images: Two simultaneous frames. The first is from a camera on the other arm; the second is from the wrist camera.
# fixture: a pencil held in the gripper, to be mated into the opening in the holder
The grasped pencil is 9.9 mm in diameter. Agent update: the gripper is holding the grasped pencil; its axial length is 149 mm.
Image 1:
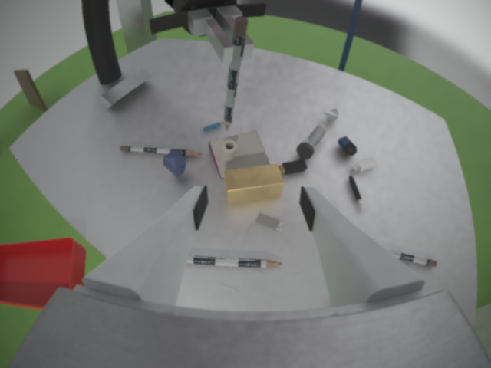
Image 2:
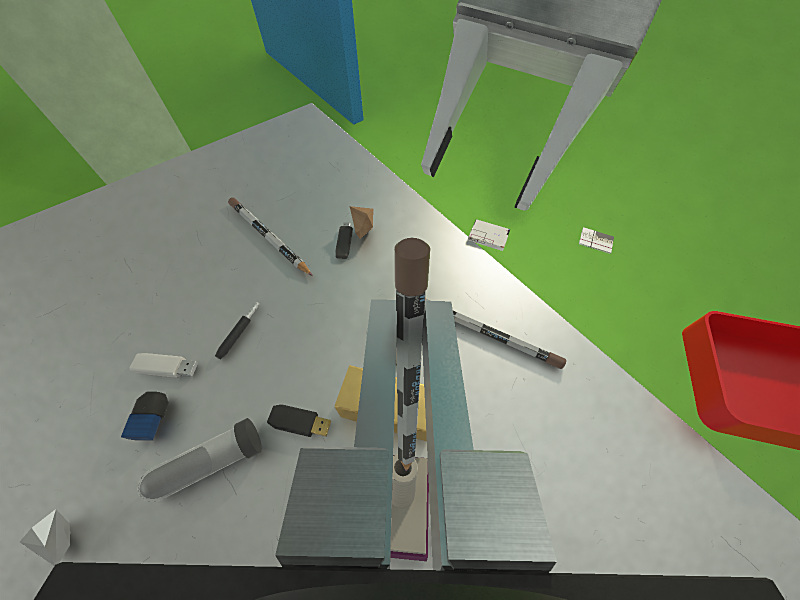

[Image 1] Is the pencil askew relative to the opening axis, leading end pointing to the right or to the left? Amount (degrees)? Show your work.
Leading end at (226, 131)
50 mm back along its center line: (229, 104)
If it were straight, that would be at (229, 106)
The difference has a component of 0.6 px to the left
At about 0.97 px/mm, that's 0.6 / 0.97 = 0.6 mm
Its back end leans asin(0.6 / 50) = 1° that way, so its leading end points to the right
Final answer: Right, 1 degree
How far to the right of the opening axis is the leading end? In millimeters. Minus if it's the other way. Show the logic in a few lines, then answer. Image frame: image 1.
Leading end at (226, 131), opening at (229, 145)
Gap along the axis ≈ 20.2 mm
Pushed straight in, it lands at (225, 139)
Its miss has a component of 5.2 px to the left
Scale that way ≈ 0.77 px/mm
Offset = 5.2 / 0.77 = 6.8 mm
Final answer: -6.8
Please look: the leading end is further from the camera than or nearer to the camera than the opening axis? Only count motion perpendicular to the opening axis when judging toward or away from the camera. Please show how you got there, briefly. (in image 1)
Image 1: leading end at (226, 131), opening at (229, 145)
Image 2: leading end at (406, 470), opening at (403, 467)
Let g be the gap along the axis, d the offset away from image 1's camera, and s the offset to the right in image 1
s ≈ -6.7 mm
In image 1 it looks 17.3 mm out along the axis: 0.47 g + 0.88 d + 0.02 s = 17.3
In image 2 it looks -1.3 mm out along the axis: 0.43 g - 0.81 d + 0.4 s = -1.3
Solving: g = 20.2 mm, d = 9.0 mm
Final answer: Further
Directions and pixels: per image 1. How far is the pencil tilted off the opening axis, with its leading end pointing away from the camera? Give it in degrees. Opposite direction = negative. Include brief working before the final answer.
If it were straight, the pencil would be seen about 31° from end-on
It's seen about 35° from end-on
Its back end leans 35 - 31 = 4° further from the camera, so its leading end points nearer to the camera
Final answer: -4
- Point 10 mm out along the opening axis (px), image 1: (230, 142)
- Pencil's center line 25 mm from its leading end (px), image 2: (406, 450)
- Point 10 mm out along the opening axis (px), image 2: (403, 459)
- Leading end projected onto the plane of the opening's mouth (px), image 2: (405, 486)
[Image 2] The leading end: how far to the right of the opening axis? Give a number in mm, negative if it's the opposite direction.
2.1
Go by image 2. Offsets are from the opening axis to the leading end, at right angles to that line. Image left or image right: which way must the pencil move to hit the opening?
Image left
